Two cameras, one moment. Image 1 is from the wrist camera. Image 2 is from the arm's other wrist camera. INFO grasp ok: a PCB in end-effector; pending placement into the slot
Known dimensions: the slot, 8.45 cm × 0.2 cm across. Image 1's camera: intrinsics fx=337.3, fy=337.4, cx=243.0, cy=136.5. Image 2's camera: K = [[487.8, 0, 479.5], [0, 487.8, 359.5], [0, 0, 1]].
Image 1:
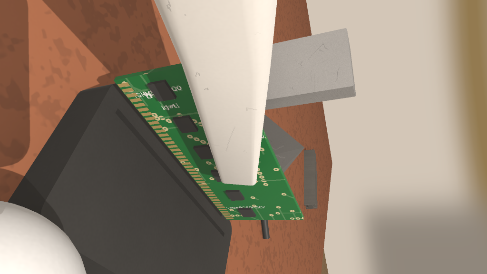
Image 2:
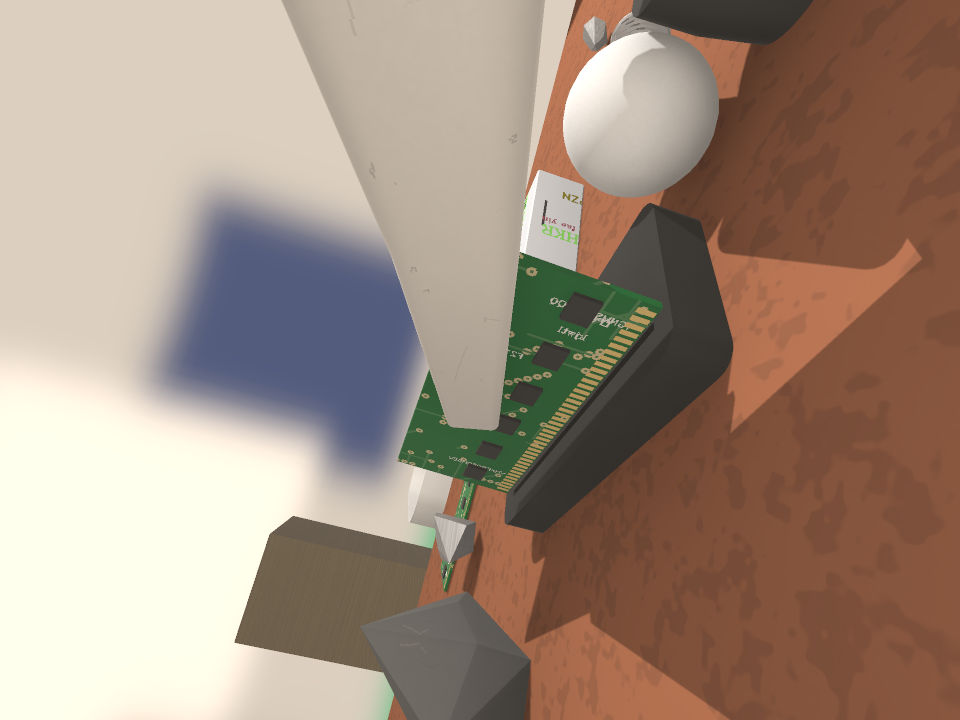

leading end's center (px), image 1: (184, 165)
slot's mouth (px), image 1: (182, 187)
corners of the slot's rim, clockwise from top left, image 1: (121, 111), (223, 231), (222, 235), (118, 116)
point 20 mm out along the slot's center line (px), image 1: (231, 183)
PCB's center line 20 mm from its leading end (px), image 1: (234, 161)
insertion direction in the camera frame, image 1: [-0.93, 0.12, 0.34]
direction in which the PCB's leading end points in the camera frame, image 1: [-0.93, 0.10, 0.37]
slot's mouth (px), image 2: (565, 430)
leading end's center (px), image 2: (564, 423)
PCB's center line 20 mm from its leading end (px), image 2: (486, 398)
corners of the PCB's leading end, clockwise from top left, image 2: (656, 310), (657, 316), (509, 491), (510, 486)
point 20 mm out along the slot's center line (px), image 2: (492, 410)
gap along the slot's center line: 4 mm
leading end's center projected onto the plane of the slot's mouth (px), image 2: (579, 427)
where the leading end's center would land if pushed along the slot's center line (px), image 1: (174, 166)

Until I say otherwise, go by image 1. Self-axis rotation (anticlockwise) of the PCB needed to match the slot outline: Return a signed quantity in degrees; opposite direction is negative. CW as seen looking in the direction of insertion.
0

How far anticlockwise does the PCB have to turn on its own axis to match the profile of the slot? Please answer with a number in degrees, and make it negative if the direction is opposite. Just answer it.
0

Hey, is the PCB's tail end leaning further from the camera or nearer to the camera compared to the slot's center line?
nearer

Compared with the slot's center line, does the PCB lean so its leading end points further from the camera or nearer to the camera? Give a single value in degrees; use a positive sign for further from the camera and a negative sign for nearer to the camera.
2

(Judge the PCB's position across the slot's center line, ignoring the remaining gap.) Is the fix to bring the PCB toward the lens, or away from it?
Away from the lens, 5 mm.

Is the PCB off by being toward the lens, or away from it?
Toward the lens, 5 mm.
